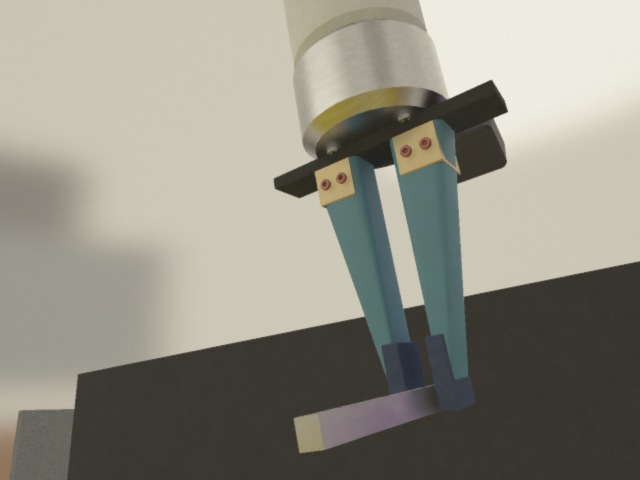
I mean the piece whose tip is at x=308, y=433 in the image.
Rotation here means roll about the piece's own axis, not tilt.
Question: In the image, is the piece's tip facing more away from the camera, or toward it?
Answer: Toward

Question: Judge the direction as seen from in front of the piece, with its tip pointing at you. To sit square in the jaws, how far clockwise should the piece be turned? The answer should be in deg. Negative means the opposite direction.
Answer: 3
